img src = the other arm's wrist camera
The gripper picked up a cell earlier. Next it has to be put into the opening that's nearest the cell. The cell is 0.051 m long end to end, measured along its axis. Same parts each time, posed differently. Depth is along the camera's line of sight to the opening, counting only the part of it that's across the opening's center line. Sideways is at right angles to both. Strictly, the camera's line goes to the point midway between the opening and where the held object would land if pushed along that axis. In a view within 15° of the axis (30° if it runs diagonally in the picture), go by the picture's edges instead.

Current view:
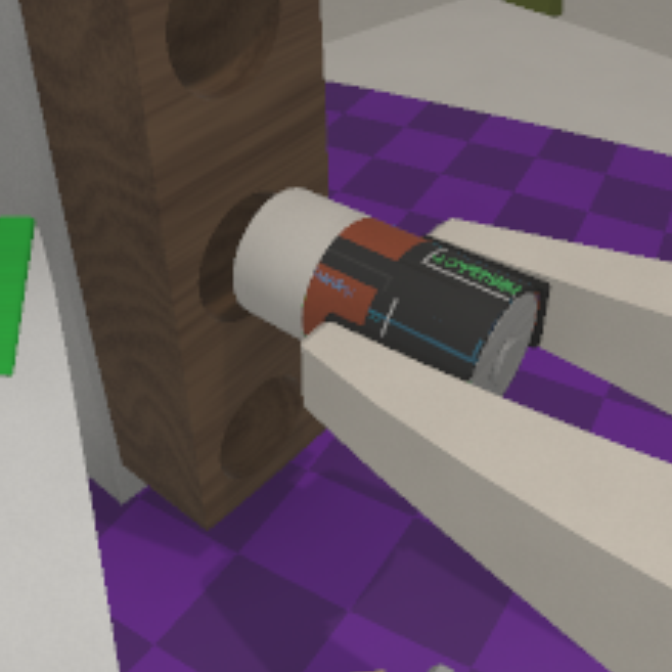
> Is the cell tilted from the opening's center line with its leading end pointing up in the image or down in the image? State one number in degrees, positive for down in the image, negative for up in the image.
-1
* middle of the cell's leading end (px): (277, 250)
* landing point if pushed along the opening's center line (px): (268, 246)
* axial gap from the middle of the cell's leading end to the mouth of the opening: 2 mm

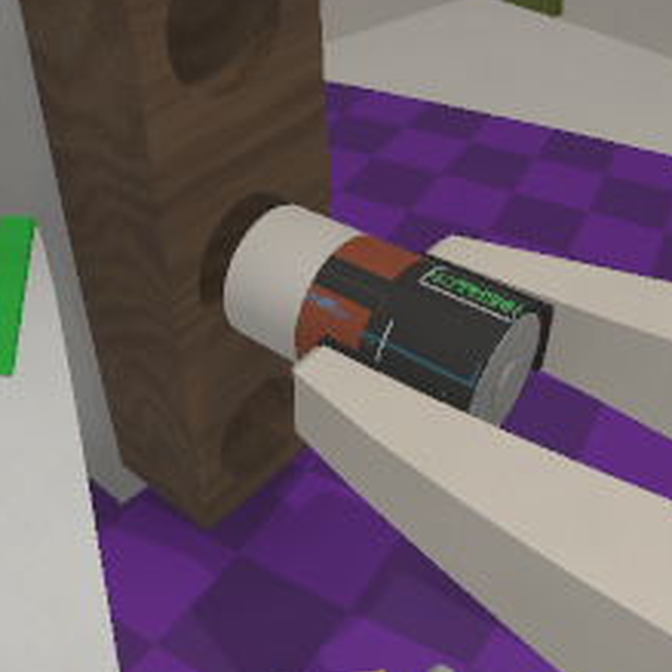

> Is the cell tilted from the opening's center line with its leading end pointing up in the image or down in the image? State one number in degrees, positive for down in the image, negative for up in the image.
0
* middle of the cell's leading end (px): (270, 269)
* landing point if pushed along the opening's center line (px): (248, 258)
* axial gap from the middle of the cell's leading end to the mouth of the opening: 6 mm
